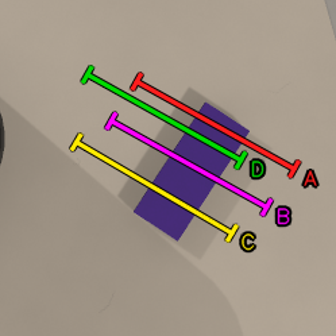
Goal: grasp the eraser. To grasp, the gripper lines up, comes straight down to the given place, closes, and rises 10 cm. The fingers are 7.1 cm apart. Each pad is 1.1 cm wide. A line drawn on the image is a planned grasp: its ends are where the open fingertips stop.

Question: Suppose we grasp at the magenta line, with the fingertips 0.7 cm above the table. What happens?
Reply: It's held firmly, and lifts cleanly.
